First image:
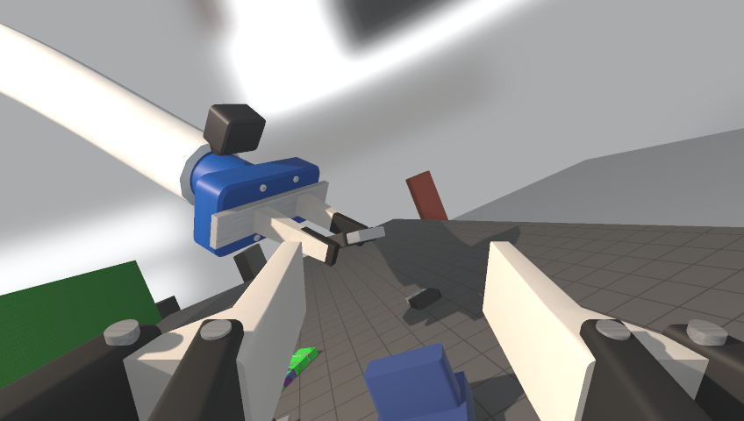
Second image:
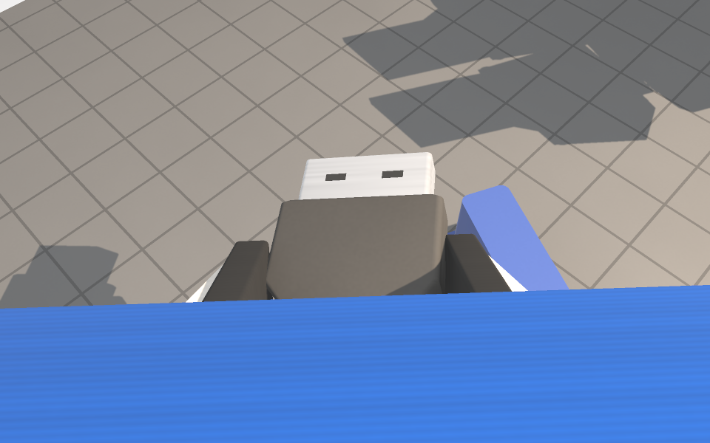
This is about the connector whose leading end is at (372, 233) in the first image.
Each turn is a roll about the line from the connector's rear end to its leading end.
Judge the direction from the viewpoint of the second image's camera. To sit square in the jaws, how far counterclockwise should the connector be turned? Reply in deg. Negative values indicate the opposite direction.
-13
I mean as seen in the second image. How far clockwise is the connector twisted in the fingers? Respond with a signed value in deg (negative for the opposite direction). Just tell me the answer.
-13
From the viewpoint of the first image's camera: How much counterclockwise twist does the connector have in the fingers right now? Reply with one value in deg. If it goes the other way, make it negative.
-13
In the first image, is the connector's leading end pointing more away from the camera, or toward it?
toward
